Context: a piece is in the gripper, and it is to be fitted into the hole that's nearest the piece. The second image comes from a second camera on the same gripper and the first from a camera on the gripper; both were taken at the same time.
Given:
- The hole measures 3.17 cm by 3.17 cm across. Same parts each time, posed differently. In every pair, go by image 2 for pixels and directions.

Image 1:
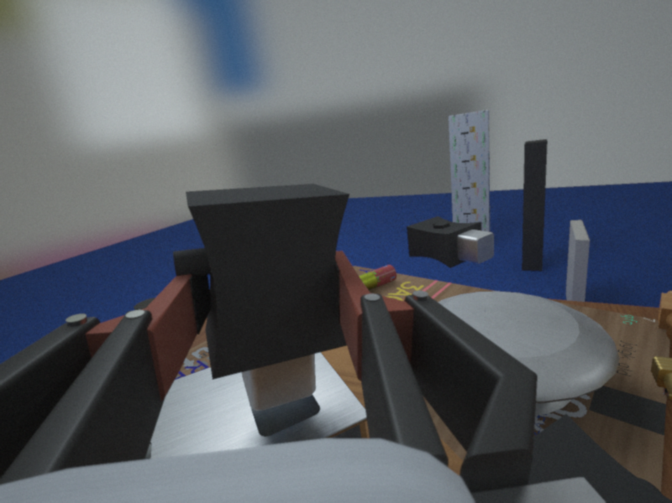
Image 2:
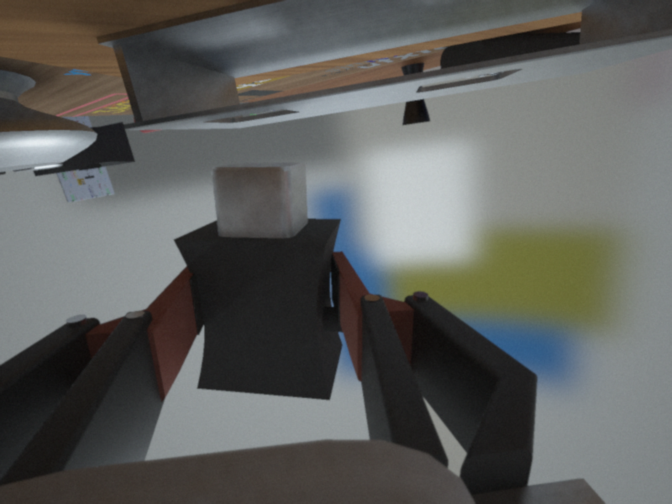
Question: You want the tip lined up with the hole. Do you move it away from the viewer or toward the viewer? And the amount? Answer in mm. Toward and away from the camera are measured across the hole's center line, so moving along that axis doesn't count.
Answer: Away, 6.5 mm
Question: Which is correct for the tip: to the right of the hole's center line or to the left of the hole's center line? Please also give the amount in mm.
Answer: Left, 1.1 mm
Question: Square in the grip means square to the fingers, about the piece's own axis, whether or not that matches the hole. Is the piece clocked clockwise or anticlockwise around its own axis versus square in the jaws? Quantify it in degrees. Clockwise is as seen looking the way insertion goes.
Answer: Anticlockwise, 16 deg
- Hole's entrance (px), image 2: x=254, y=116

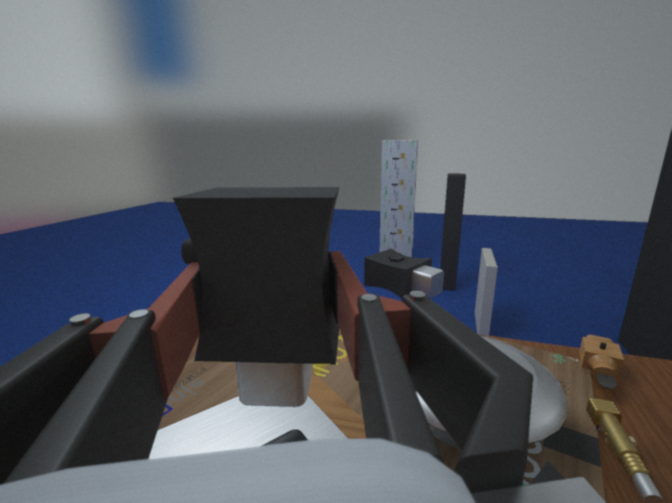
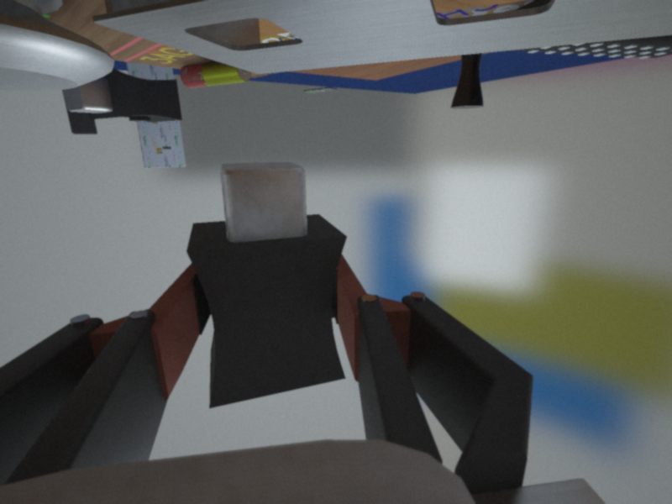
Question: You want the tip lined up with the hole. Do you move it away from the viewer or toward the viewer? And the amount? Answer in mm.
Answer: Toward, 1.6 mm
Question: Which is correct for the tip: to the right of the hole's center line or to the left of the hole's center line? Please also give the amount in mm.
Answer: Right, 1.1 mm
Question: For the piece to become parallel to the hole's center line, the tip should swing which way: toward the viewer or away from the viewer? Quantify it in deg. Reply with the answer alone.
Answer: Away, 2 deg
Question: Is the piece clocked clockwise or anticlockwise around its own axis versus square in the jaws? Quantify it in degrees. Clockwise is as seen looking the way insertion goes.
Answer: Clockwise, 11 deg
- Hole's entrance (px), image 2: x=247, y=36
